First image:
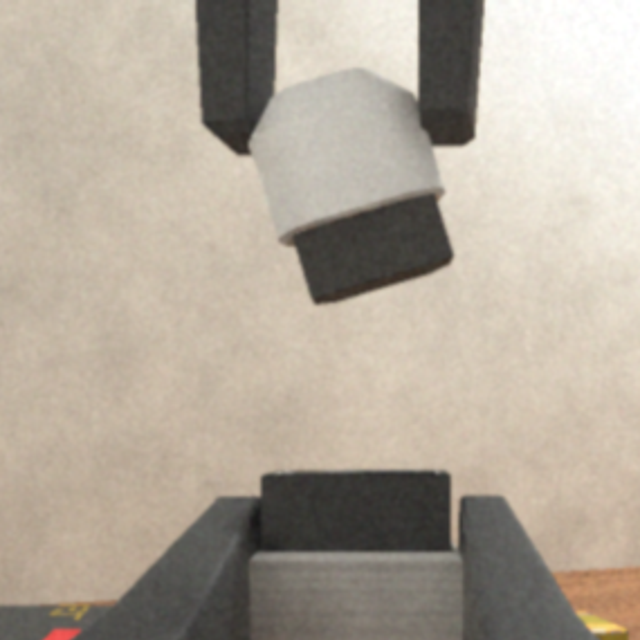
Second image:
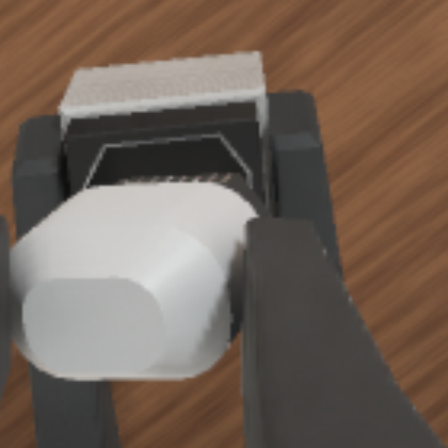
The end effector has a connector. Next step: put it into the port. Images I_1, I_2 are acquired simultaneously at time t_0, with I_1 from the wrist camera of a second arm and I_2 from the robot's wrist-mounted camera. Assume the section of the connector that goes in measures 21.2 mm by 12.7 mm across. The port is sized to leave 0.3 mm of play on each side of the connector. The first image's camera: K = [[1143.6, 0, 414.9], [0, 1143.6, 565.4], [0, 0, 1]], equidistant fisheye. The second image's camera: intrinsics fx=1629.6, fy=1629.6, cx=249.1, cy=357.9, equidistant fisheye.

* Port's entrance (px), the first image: [359, 471]
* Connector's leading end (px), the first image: [383, 283]
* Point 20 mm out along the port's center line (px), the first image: [358, 333]
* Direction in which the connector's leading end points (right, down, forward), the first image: [0.29, 0.95, 0.13]
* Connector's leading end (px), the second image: [187, 226]
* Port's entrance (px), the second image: [167, 190]
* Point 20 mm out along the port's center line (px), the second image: [163, 231]
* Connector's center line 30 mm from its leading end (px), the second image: [98, 319]
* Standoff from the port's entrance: 27.6 mm
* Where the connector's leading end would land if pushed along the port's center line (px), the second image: [190, 169]
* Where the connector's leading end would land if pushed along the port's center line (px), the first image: [383, 470]
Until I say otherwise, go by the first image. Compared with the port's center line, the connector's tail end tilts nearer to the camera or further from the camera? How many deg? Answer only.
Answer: Nearer, 1°
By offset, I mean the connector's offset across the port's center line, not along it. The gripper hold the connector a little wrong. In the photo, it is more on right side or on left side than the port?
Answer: Right side
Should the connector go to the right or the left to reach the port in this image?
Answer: The left
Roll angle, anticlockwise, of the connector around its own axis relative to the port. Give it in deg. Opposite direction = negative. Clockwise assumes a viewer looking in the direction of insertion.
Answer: 2
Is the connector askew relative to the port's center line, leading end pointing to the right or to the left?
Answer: Right
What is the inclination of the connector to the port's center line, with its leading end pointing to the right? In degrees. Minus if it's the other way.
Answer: 17
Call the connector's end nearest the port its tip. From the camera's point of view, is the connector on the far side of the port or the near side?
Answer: The far side
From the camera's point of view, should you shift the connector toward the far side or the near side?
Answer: The near side
